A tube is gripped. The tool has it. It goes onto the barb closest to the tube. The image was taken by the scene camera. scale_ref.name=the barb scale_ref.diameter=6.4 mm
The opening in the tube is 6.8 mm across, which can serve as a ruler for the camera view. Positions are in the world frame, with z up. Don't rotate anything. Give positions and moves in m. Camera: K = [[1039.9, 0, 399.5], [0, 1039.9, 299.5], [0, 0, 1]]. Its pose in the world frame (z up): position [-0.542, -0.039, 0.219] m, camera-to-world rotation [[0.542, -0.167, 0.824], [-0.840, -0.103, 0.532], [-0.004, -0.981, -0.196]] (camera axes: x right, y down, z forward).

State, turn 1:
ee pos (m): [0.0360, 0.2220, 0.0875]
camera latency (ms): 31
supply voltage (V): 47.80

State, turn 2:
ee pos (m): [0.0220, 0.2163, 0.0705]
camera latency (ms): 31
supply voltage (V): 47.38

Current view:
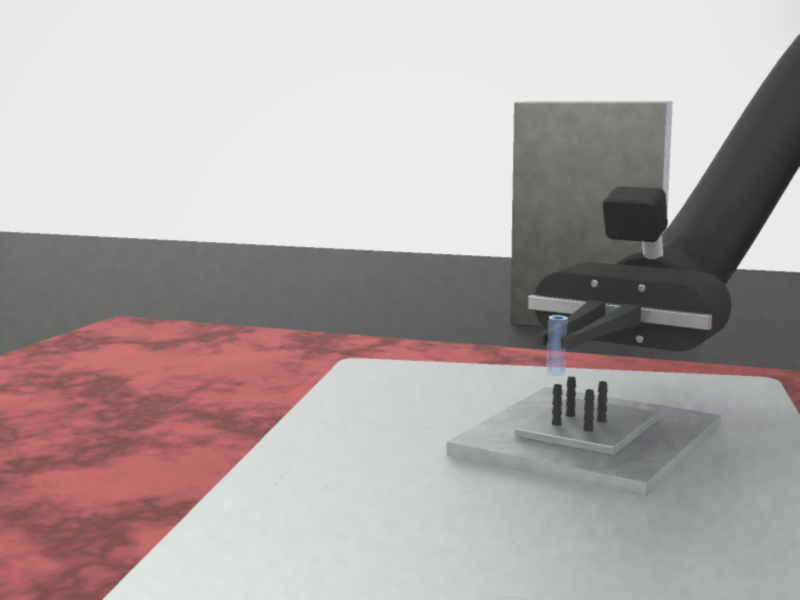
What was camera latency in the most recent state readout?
31 ms

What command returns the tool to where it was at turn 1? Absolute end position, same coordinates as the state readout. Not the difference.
[0.0360, 0.2220, 0.0875]
